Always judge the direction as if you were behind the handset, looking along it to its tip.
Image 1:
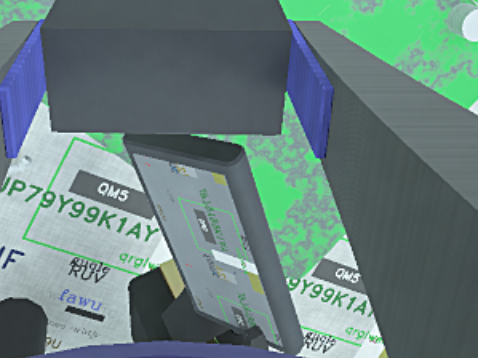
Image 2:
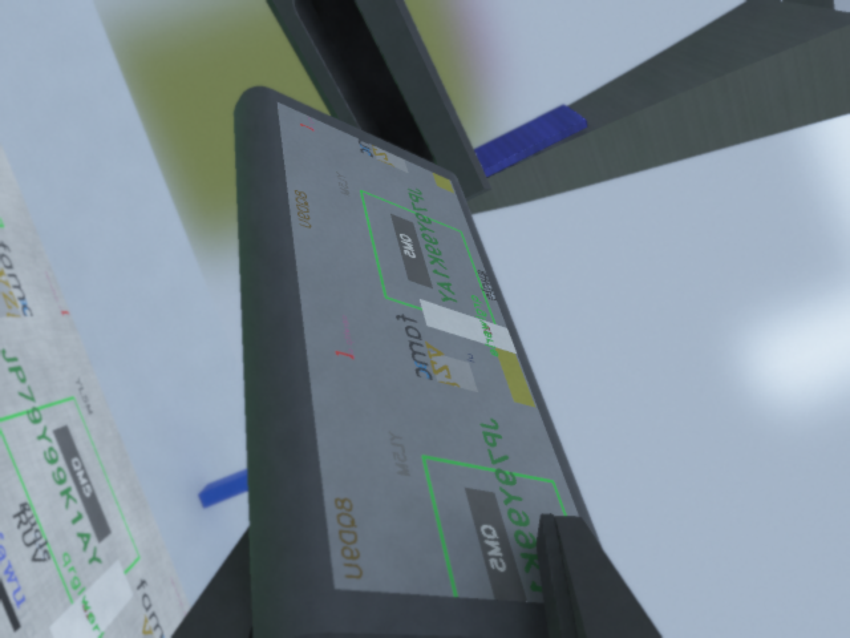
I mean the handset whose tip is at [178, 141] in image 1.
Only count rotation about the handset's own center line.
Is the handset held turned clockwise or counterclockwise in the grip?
Clockwise
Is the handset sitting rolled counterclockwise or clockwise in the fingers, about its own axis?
Clockwise
